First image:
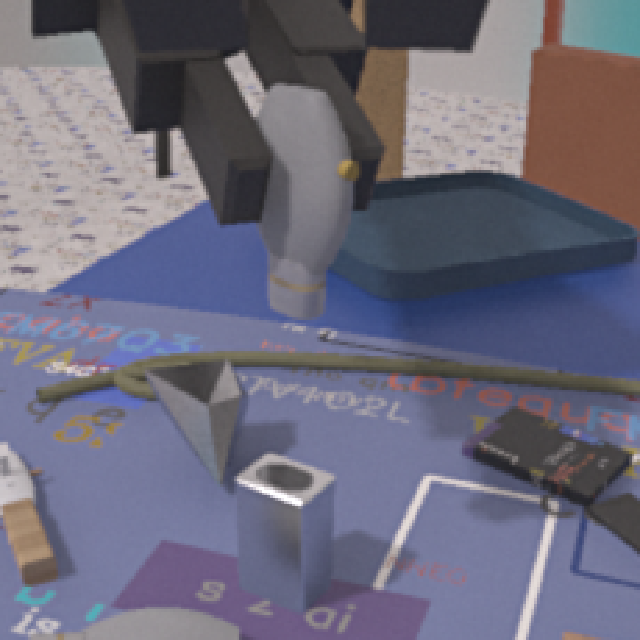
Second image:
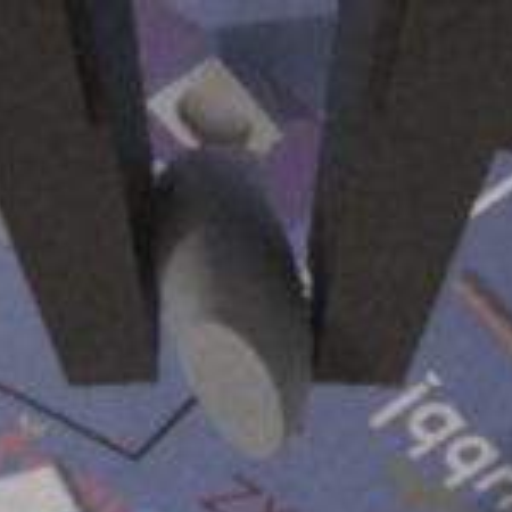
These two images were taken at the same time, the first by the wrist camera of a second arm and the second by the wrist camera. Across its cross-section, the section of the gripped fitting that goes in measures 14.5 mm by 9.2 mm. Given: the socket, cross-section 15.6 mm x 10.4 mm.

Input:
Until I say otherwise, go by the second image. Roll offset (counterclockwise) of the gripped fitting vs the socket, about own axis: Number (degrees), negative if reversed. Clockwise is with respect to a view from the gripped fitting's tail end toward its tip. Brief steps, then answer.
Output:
Across its tip, its midline runs from (205, 197) to (267, 178)
Matched to the socket, that would run from (210, 204) to (263, 171)
So it's rolled about 16° clockwise
Answer: -16
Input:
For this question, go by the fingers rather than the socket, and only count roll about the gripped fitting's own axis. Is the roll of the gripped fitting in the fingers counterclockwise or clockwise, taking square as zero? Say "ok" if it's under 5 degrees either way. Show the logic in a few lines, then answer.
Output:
Across its tip, its midline runs from (205, 197) to (267, 178)
Square in the fingers, that would run from (203, 187) to (269, 187)
So it's rolled about 20° counterclockwise
Answer: counterclockwise
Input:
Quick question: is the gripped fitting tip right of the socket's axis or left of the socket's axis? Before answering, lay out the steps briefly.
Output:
Tip at (236, 187), socket at (214, 120)
Gap along the axis ≈ 43.7 mm
Pushed straight in, it lands at (236, 107)
Its miss has a component of 21.1 px right
Scale that way ≈ 5.71 px/mm
Offset = 21.1 / 5.71 = 3.7 mm
Answer: right
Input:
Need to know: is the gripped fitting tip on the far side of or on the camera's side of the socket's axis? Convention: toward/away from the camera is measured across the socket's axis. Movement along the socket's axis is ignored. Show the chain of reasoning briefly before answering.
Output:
The second image: tip at (236, 187), socket at (214, 120)
The first image: tip at (296, 308), socket at (285, 476)
Let g be the gap along the axis, d the offset away from the second image's camera, and s the offset to the right in the second image
s ≈ 3.7 mm
In the second image it looks 9.6 mm out along the axis: 0.29 g + 0.96 d - 0.04 s = 9.6
In the first image it looks 38.8 mm out along the axis: 0.84 g - 0.52 d + 0.17 s = 38.8
Solving: g = 43.6 mm, d = -3.0 mm
Answer: camera's side
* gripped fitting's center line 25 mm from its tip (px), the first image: (297, 205)
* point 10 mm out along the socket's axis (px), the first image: (285, 442)
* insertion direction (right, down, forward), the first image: [-0.01, 0.79, 0.61]
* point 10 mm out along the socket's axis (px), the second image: (213, 135)
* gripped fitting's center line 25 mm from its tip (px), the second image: (236, 264)
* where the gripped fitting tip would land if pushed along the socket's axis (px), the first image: (295, 468)
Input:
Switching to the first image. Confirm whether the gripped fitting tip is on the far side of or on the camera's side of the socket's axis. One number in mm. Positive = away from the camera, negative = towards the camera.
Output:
+3.8
